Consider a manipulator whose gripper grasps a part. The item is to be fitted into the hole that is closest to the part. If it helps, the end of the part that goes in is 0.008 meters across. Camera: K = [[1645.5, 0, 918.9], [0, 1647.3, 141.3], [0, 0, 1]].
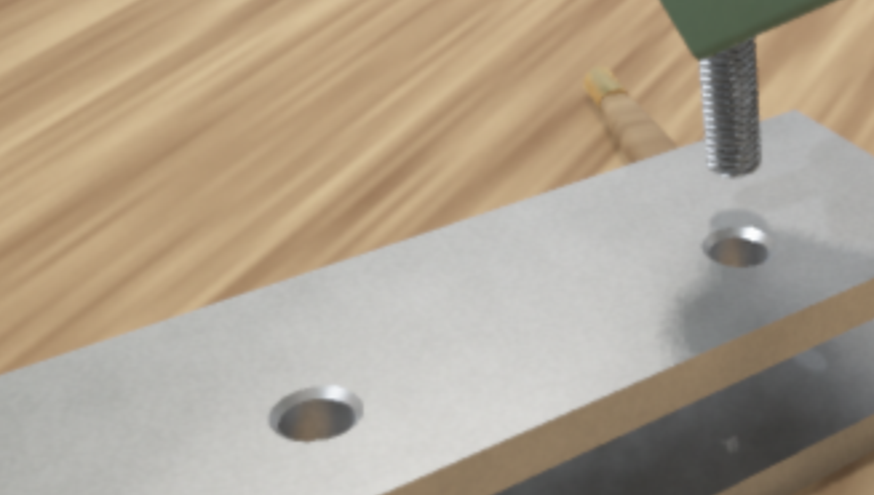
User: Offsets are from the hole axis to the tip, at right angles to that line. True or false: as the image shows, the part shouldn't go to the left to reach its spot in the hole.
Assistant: True
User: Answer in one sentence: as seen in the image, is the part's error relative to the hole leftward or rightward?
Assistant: Its error is leftward.
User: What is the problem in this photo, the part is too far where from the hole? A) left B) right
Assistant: A
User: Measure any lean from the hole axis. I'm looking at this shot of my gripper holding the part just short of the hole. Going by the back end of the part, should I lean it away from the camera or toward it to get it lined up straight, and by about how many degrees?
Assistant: Away from the camera, 5°
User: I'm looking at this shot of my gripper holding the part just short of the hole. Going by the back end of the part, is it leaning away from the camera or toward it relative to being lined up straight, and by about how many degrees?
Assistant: Toward the camera, 5°
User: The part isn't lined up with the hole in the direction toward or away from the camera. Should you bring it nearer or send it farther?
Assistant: Nearer
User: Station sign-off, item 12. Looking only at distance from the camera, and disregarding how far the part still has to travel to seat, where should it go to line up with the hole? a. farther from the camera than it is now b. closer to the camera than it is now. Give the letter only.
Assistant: b
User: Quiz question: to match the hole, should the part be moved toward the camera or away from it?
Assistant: Toward it
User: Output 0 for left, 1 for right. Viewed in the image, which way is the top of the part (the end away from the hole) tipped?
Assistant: 0
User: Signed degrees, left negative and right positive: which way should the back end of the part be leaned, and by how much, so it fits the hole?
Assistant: +5°
